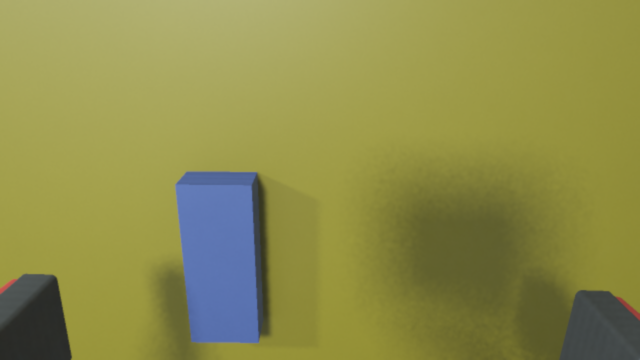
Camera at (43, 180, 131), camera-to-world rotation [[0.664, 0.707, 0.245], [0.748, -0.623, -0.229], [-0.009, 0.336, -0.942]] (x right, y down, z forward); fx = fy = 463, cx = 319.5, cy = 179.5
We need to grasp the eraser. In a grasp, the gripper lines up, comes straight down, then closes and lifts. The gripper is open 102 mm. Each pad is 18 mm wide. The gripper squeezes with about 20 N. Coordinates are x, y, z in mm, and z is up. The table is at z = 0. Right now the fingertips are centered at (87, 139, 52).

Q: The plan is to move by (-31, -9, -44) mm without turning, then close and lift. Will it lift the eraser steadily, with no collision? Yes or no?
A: Yes
